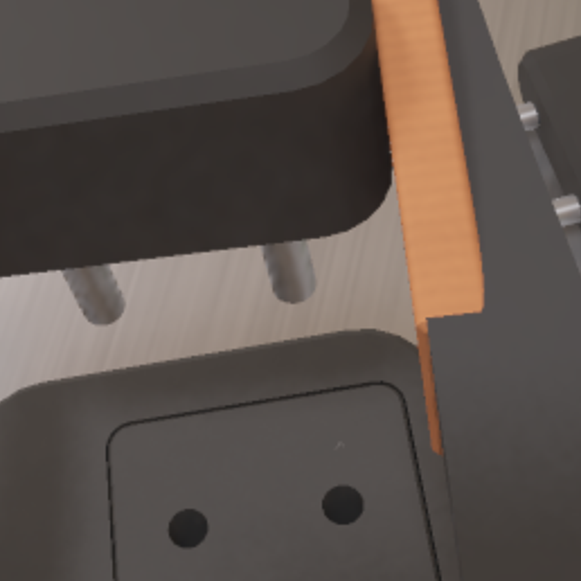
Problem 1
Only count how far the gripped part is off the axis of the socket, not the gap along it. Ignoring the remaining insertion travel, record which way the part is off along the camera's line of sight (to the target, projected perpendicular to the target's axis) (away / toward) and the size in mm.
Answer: Away, 6 mm
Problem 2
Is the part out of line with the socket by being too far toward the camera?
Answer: No
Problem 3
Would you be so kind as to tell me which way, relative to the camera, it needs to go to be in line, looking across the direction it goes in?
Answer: Toward the camera
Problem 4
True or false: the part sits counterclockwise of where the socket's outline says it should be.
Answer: False.
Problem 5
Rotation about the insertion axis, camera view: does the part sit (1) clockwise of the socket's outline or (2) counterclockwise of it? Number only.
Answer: 1
